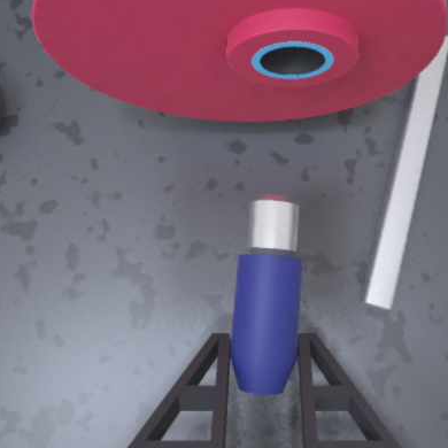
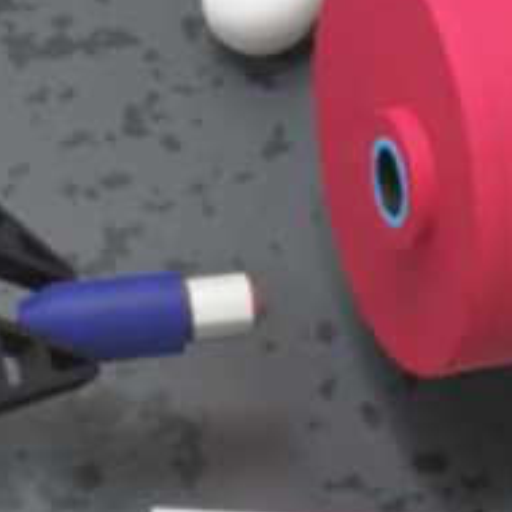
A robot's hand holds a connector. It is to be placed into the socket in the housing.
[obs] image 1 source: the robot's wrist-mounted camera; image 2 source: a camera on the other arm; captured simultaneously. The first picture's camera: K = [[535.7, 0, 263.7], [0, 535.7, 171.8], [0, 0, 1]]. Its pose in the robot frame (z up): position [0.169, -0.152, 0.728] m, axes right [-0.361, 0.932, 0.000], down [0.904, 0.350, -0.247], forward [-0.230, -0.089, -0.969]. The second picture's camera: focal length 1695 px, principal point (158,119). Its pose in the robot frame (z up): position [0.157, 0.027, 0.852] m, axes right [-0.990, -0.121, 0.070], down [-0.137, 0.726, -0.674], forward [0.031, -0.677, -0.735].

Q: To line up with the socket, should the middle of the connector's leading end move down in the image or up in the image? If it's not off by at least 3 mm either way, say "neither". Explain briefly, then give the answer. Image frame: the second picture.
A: Tip at (255,303), socket at (389,182)
Gap along the axis ≈ 19.0 mm
Pushed straight in, it lands at (354,287)
Its miss has a component of 98.3 px down in the image
Scale that way ≈ 5.74 px/mm
Offset = 98.3 / 5.74 = 17.1 mm
=> up

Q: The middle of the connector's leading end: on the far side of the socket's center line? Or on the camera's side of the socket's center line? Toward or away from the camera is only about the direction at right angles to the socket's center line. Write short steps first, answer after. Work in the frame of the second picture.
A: The second picture: tip at (255,303), socket at (389,182)
The first picture: tip at (275,197), socket at (292,61)
Let g be the gap along the axis, d the offset away from the second picture's camera, and s the offset downward in the second picture
s ≈ 17.1 mm
In the second picture it looks 27.2 mm out along the axis: 0.94 g + 0.34 d - 0.01 s = 27.2
In the first picture it looks -4.5 mm across the axis (right is positive): -0.63 d + 0.77 s = -4.5
Solving: g = 19.0 mm, d = 28.0 mm
=> far side

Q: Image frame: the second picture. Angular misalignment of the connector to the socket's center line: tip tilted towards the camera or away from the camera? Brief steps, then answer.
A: If it were straight, the connector would be seen about 75° from end-on
It's seen about 79° from end-on
Its rear end leans 79 - 75 = 4° away from the camera, so its tip points towards the camera
=> towards

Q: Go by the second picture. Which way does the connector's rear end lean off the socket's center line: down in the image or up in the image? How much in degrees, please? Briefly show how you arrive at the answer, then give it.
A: Tip at (255,303)
30 mm back along its center line: (91,322)
If it were straight, that would be at (93,330)
The difference has a component of 8.8 px up in the image
At about 5.69 px/mm, that's 8.8 / 5.69 = 1.5 mm
Its rear end leans asin(1.5 / 30) = 3° that way, so its tip points down in the image
=> up, 3°
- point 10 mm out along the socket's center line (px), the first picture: (293,112)
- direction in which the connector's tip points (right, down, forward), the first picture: [0.08, -0.97, 0.23]
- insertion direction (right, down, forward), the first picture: [0.00, -0.97, 0.25]
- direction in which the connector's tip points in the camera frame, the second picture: [0.98, -0.09, 0.15]
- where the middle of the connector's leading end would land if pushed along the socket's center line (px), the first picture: (274,121)
